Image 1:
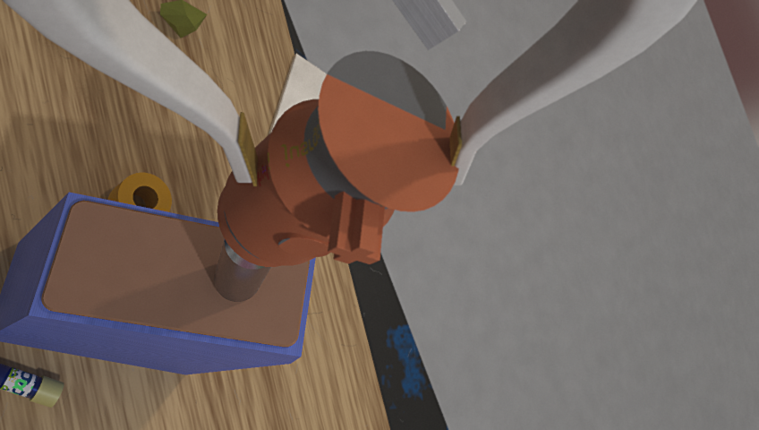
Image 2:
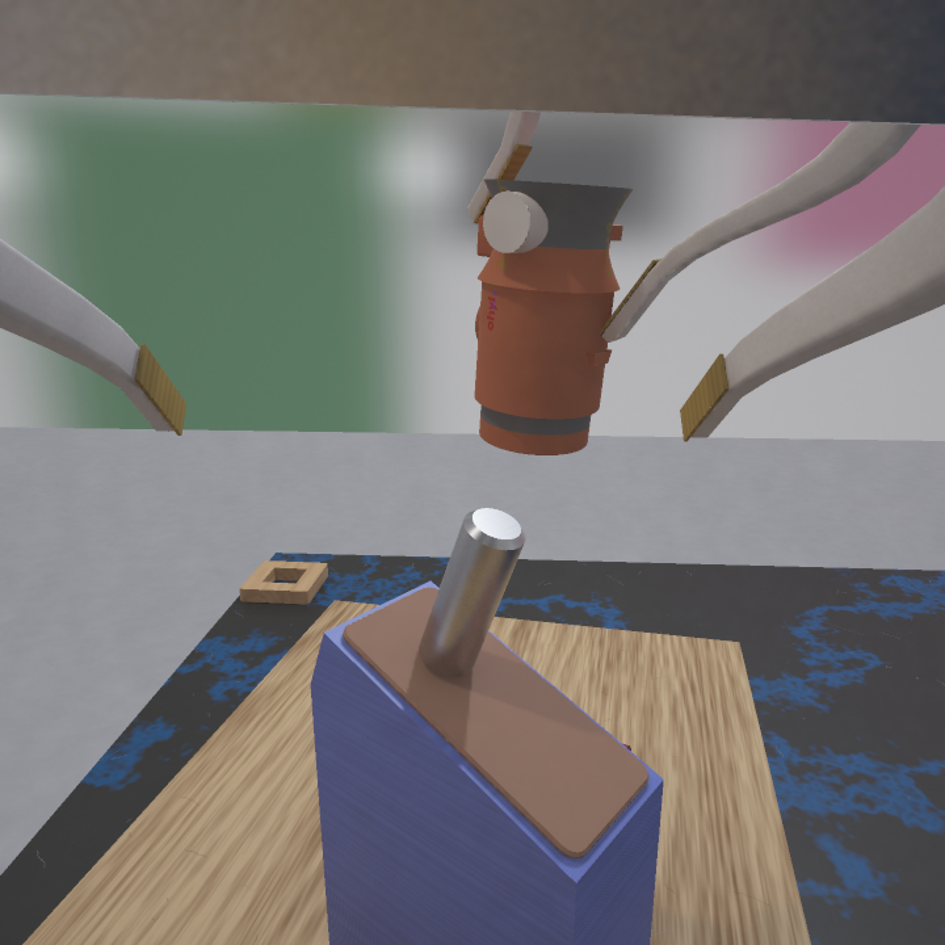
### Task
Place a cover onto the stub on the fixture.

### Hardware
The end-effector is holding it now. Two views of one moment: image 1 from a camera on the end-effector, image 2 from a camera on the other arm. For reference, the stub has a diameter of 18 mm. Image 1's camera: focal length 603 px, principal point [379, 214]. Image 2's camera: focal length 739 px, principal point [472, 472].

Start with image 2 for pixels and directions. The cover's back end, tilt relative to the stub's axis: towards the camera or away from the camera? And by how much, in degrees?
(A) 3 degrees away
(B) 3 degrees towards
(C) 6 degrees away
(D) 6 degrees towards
C

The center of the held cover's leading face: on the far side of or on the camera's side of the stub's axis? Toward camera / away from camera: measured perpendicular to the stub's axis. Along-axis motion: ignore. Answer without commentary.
Far side

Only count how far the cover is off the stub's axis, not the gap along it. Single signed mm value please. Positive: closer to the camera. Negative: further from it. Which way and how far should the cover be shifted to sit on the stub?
2.0

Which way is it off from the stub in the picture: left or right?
Right

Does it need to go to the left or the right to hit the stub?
left
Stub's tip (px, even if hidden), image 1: [254, 240]
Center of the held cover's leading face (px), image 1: [266, 217]
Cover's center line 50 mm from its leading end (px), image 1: [364, 150]
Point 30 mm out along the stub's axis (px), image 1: [267, 207]
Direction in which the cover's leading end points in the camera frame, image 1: [-0.56, 0.29, 0.78]
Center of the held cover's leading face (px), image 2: [533, 437]
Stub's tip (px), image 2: [496, 523]
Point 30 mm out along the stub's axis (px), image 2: [532, 430]
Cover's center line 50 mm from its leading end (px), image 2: [552, 234]
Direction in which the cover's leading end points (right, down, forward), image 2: [-0.06, 0.93, 0.36]
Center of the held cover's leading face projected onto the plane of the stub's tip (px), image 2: [500, 520]
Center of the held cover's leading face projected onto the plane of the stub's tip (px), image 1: [253, 246]
